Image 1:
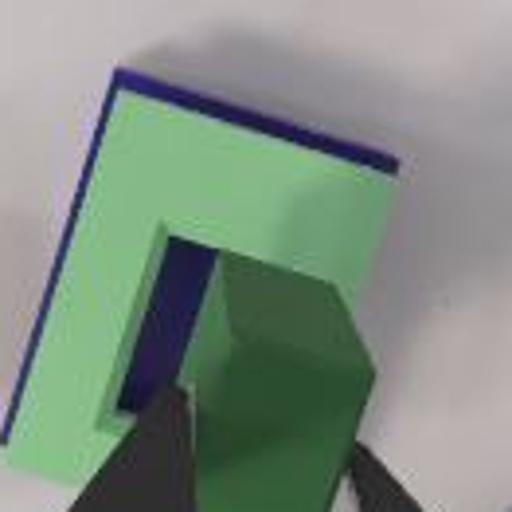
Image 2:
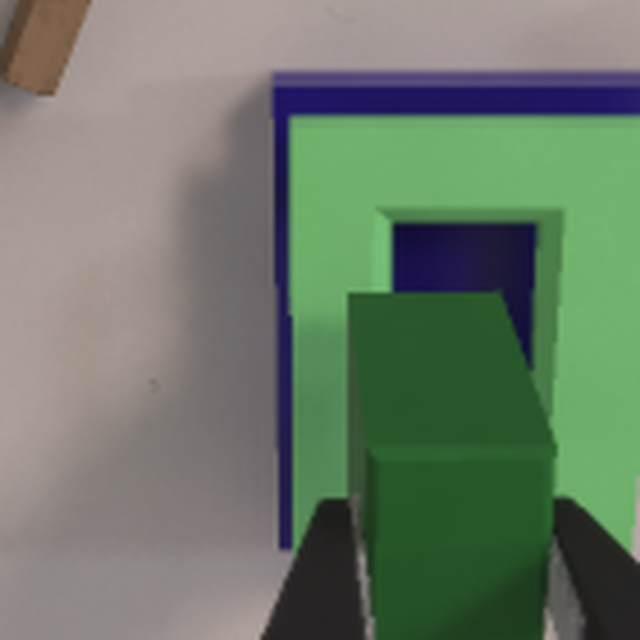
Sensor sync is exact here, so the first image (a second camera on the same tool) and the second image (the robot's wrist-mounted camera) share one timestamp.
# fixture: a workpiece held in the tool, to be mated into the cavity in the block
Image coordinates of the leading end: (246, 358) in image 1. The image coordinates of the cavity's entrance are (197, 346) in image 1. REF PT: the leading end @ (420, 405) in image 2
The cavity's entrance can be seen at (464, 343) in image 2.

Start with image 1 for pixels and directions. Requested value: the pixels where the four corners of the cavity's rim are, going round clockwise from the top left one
(169, 236), (284, 272), (224, 453), (111, 419)
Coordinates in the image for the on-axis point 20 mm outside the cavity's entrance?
(198, 392)
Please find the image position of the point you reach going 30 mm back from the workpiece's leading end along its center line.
(258, 439)
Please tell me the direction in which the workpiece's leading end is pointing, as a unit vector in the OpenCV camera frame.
[-0.03, -0.10, 0.99]
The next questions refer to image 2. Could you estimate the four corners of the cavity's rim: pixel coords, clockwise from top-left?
(393, 227), (544, 226), (531, 452), (388, 454)
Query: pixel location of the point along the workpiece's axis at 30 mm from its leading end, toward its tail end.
(446, 536)
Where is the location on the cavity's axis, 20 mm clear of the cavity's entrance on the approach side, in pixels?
(485, 415)
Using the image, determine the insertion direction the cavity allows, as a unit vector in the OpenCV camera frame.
[-0.05, -0.43, 0.90]
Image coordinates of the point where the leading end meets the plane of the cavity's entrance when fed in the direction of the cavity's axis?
(413, 370)
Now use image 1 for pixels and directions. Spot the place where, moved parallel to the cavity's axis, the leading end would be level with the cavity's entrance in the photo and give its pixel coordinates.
(243, 337)
